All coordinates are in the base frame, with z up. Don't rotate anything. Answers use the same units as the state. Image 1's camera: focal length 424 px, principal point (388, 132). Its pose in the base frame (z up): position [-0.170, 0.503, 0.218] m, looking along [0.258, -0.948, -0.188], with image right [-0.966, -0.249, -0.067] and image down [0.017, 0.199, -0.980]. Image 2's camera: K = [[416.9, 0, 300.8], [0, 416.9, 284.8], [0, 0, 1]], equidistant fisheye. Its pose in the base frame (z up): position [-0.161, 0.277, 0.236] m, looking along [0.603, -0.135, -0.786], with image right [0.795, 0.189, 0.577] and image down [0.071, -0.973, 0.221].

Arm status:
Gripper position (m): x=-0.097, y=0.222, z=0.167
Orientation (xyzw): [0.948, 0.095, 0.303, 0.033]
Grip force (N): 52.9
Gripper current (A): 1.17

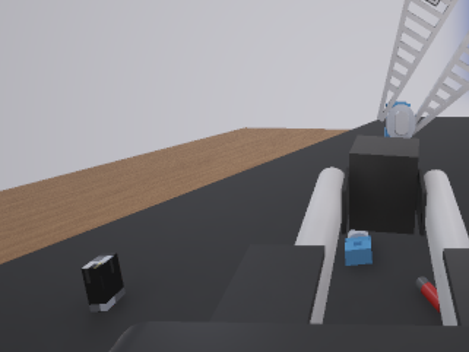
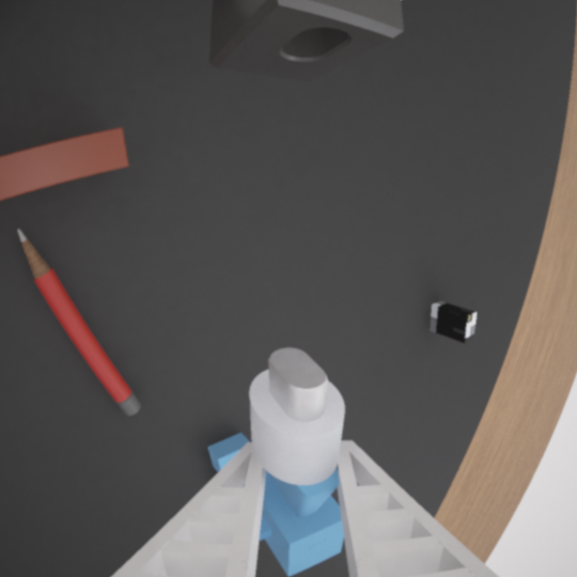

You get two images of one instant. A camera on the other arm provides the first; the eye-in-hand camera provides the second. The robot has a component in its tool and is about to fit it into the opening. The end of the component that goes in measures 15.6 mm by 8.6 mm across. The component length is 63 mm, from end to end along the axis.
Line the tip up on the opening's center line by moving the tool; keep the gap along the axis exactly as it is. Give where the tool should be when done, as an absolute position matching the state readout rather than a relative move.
x=-0.092, y=0.223, z=0.167

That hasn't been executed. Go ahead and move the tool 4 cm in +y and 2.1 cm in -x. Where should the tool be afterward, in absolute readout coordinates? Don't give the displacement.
x=-0.118, y=0.262, z=0.167
